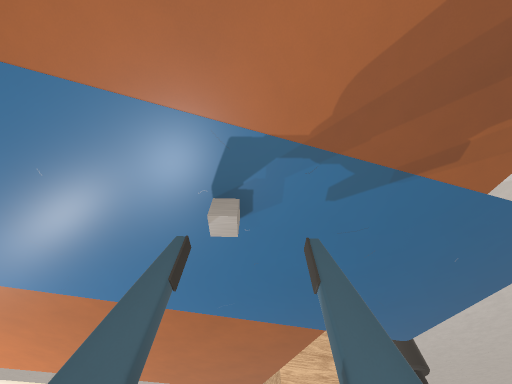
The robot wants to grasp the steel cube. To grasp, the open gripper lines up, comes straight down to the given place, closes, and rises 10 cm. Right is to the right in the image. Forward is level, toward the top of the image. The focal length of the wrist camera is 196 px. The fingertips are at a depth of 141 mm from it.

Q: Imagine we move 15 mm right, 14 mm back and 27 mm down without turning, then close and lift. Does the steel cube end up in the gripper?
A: No.

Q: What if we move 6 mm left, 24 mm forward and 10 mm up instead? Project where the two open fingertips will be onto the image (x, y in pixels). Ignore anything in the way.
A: (167, 226) and (303, 228)

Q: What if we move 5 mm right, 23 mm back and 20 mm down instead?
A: (207, 241) and (302, 243)

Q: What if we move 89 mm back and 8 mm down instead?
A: (208, 295) and (291, 296)

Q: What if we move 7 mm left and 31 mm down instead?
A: (192, 213) and (289, 214)

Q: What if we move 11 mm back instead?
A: (192, 251) and (302, 253)

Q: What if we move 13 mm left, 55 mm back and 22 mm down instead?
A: (193, 263) and (278, 264)

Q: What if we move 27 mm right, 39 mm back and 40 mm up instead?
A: (224, 329) and (349, 331)
